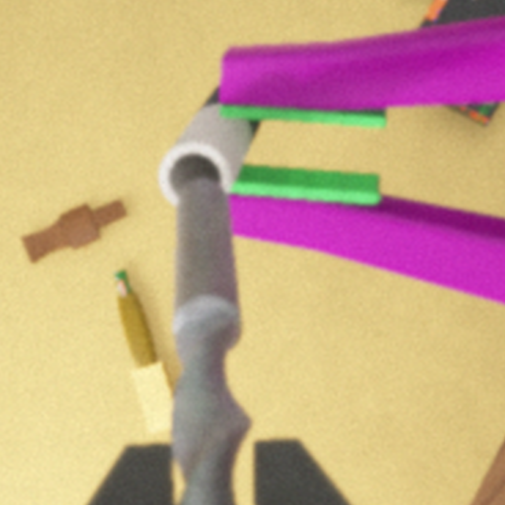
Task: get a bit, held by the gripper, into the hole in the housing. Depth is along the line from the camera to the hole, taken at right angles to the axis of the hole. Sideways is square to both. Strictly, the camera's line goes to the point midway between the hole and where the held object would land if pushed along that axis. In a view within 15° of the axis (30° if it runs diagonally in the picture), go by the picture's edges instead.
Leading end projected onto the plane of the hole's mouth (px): (209, 189)
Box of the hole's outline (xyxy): [169, 152, 221, 203]
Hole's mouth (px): (195, 178)
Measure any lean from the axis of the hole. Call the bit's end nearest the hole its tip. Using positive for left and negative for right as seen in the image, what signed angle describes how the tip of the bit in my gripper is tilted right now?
10°
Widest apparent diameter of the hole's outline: 53 px
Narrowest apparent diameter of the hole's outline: 49 px
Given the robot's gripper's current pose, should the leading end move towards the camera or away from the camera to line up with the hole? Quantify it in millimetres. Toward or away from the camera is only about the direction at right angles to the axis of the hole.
Towards, 0.4 mm
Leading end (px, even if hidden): (202, 202)
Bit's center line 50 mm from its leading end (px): (209, 364)
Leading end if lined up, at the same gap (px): (188, 190)
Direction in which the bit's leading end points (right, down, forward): [-0.03, -0.40, 0.91]
